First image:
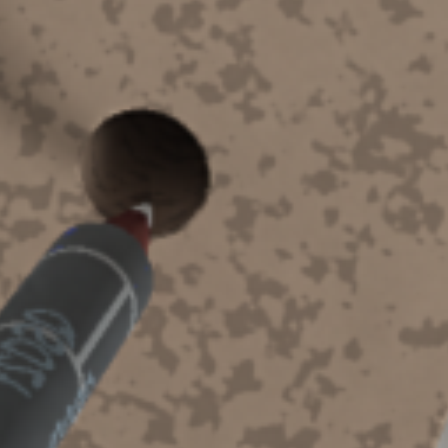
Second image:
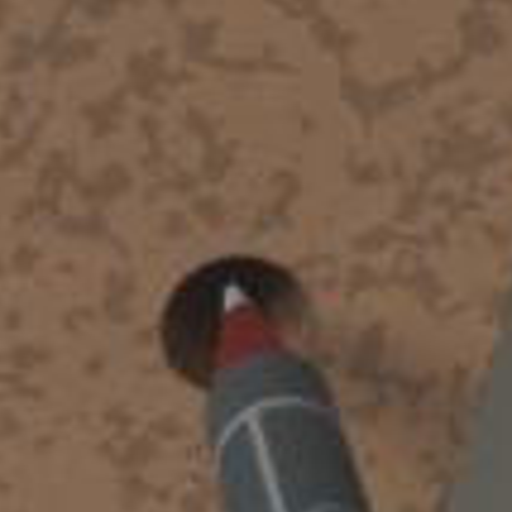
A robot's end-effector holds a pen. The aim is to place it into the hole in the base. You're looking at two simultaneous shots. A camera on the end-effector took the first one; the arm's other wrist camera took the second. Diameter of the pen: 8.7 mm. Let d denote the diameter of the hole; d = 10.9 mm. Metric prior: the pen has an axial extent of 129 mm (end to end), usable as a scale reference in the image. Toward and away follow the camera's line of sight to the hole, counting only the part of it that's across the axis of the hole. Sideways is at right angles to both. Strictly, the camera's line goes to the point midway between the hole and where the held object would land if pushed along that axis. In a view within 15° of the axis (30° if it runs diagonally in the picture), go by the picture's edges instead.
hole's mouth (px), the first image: (143, 173)
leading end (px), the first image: (146, 208)
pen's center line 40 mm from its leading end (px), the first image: (36, 365)
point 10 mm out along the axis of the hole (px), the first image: (121, 211)
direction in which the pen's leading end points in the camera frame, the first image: [0.27, -0.09, 0.96]
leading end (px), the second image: (232, 290)
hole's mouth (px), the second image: (238, 328)
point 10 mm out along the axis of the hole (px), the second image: (254, 383)
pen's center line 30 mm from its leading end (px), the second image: (291, 487)
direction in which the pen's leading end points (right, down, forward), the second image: [-0.28, -0.32, 0.91]
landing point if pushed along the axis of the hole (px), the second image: (232, 290)
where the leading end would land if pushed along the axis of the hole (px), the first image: (146, 208)
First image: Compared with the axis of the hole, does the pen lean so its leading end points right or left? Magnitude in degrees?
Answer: right, 2.1°
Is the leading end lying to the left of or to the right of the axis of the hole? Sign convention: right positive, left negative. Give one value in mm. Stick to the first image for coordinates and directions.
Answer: 2
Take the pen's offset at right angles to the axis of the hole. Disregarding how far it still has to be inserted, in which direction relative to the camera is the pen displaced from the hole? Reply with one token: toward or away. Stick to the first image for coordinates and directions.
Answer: away
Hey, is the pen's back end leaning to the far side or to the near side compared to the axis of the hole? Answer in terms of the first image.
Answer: near side
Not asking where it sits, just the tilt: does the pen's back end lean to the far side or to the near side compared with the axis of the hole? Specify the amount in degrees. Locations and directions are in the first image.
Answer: near side, 1.9°
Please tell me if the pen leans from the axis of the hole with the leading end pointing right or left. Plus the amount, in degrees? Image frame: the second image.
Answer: left, 0.4°
